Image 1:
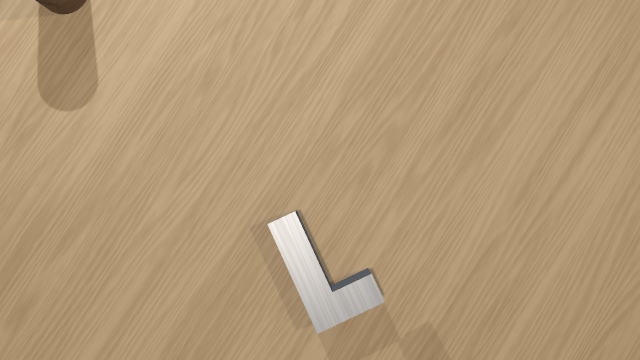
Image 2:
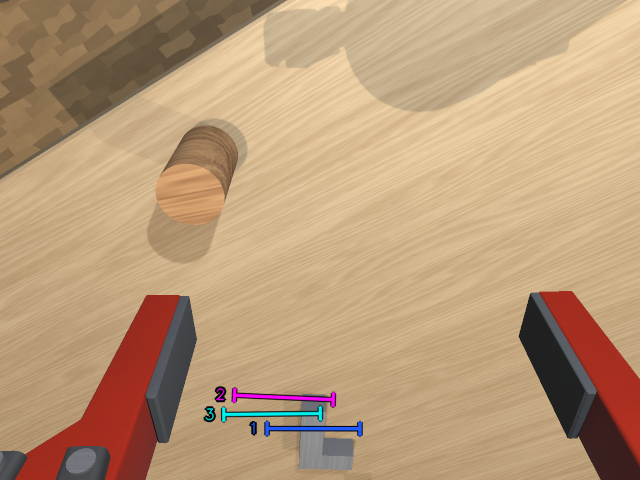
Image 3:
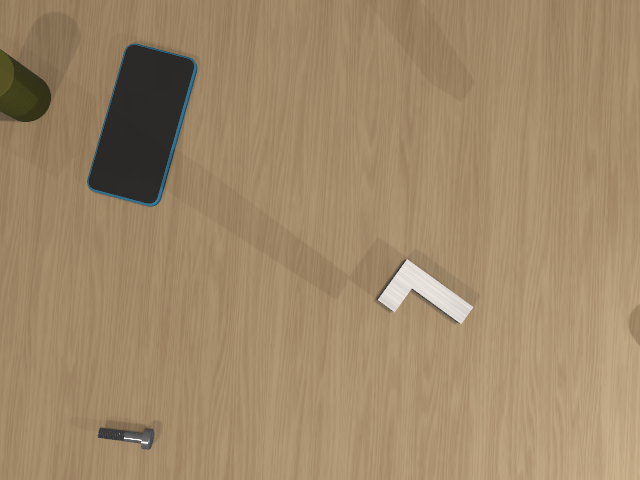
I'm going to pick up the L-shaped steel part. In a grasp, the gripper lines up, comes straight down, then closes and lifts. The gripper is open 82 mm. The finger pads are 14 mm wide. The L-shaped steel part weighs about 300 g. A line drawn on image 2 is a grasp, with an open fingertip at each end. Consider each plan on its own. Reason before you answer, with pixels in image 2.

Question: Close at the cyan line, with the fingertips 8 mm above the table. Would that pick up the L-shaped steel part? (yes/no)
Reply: Open fingertips: [223, 414] and [320, 413]
Way in: a finger hits the L-shaped steel part at [321, 417].
Answer: no

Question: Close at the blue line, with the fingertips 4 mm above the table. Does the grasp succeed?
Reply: Open fingertips: [267, 428] and [359, 428]
Way in: clear.
The fingers overlap it by 14 mm from their tips.
Width at the pads: 19 mm
Once gripped, the pads press on it head-on.
Weight: about 300 g
Center of mass: [318, 438], 9 mm horizontally from the middle of where it's gripped
The pads can hold that.
Answer: Yes
